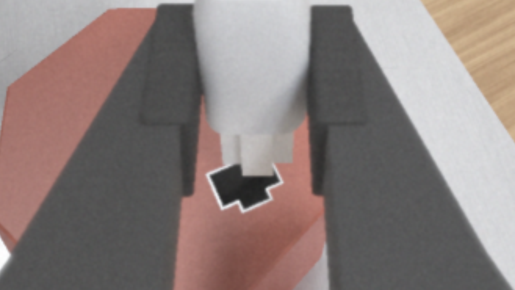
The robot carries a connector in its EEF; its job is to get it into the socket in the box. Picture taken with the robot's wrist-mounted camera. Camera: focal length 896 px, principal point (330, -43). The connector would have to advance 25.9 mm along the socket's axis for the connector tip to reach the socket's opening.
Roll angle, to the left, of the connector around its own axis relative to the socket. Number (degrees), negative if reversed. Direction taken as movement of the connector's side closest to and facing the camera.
25
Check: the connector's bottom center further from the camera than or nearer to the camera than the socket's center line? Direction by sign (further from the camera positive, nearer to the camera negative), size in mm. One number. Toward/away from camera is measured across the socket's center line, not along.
-6
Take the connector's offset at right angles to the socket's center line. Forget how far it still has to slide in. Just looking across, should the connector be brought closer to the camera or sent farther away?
farther away
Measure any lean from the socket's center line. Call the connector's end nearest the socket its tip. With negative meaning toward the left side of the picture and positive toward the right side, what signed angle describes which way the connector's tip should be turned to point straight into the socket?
-3°
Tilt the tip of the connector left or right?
Left
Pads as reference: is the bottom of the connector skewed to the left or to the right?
Right
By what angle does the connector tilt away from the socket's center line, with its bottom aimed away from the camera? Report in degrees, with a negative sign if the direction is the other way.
-5
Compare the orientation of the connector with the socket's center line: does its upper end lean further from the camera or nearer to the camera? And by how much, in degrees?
Further, 5°
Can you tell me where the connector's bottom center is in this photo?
(258, 147)
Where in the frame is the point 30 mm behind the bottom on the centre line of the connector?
(253, 39)
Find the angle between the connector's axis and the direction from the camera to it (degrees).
31°
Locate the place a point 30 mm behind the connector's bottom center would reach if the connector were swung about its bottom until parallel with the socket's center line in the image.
(263, 54)
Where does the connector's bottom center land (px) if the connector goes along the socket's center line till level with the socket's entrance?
(255, 206)
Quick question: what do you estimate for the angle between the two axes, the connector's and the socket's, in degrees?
6°
